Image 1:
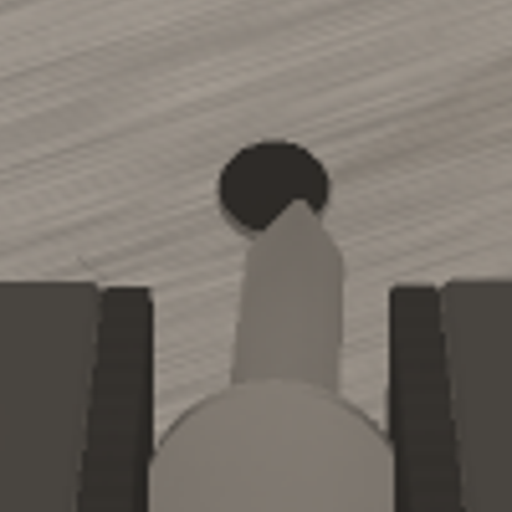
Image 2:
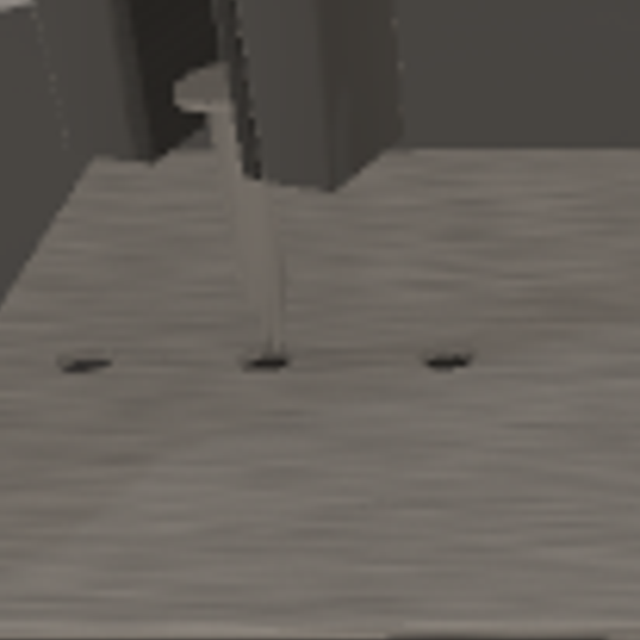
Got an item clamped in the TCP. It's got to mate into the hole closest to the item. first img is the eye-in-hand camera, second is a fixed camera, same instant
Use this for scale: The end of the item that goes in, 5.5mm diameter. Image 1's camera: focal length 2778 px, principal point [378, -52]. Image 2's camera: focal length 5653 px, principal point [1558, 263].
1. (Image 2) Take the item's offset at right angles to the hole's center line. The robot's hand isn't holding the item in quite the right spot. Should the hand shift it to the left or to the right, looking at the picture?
It should shift it to the left.
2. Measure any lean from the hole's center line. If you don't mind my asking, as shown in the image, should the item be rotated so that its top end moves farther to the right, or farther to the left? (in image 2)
Its top end should move 2° farther to the right.
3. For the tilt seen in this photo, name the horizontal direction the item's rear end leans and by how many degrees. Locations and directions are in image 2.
Left, 2°
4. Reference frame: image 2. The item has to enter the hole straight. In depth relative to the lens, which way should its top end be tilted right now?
Toward the lens
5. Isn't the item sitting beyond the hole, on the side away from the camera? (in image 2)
No
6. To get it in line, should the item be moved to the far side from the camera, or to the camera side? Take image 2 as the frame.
To the far side from the camera, 1 mm.
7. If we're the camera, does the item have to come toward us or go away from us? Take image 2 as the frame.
away from us
